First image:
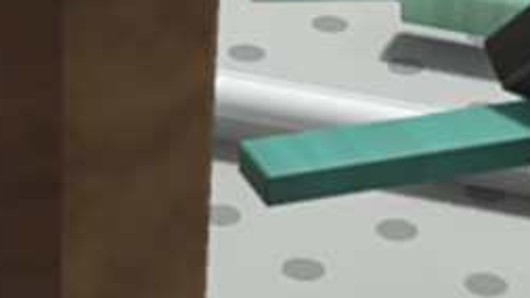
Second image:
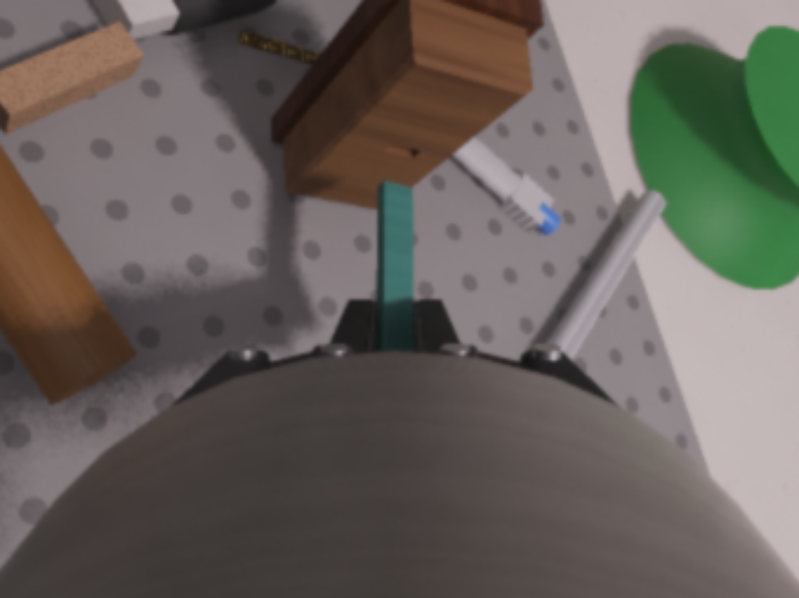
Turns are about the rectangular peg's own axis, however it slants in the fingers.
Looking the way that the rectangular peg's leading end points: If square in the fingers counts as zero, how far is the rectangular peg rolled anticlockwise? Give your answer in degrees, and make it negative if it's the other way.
-31
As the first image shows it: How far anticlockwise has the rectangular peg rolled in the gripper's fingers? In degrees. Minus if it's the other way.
+31
